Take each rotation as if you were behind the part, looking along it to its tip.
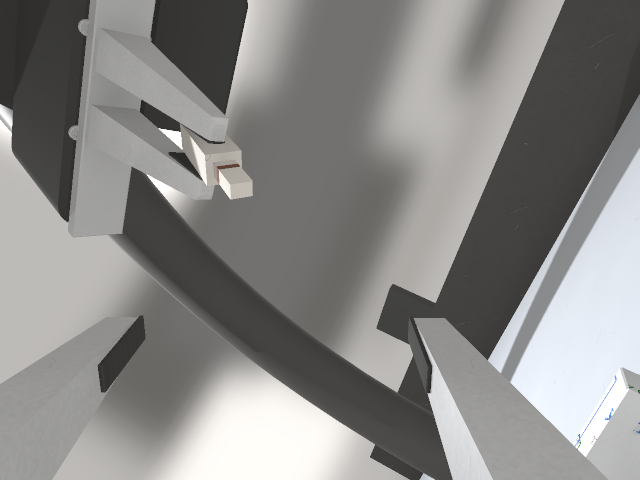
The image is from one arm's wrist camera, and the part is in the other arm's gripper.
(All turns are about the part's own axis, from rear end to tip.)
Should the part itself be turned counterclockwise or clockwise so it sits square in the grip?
Counterclockwise
